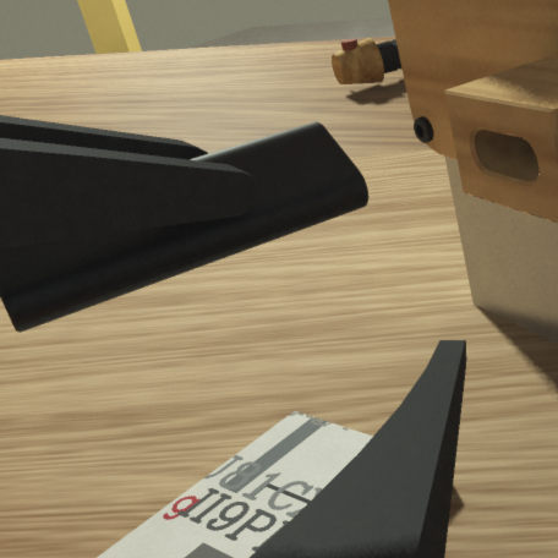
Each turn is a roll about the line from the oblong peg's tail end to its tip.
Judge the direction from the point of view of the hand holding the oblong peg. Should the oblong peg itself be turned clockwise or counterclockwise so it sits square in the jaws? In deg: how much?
Counterclockwise, 27°

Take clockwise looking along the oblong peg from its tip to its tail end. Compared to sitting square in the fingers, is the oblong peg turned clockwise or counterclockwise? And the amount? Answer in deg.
Counterclockwise, 27°

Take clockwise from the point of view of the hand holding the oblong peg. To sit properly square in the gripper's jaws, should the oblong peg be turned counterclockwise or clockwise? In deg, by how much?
Counterclockwise, 27°
